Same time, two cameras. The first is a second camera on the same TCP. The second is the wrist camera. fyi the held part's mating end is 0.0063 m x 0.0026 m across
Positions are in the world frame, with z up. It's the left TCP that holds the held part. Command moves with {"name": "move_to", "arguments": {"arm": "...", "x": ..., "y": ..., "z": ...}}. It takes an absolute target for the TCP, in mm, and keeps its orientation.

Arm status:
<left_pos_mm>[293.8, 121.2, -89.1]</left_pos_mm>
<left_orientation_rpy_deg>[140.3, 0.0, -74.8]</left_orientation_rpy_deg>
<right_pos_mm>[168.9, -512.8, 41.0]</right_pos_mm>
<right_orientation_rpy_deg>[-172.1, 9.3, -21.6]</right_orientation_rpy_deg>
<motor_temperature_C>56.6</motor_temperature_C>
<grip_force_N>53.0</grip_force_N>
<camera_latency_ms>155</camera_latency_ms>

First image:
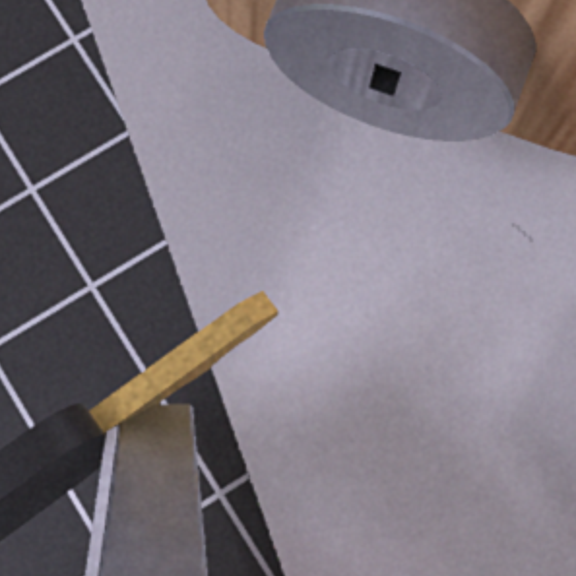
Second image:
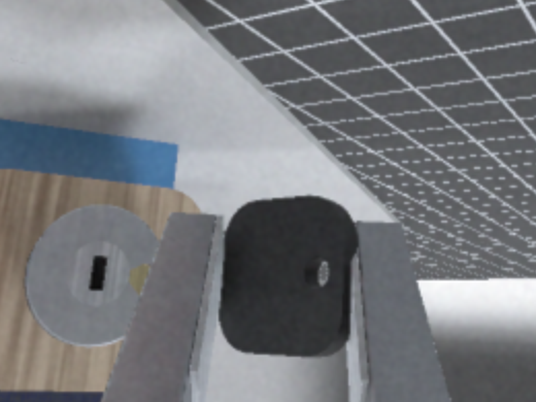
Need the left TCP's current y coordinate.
121.2
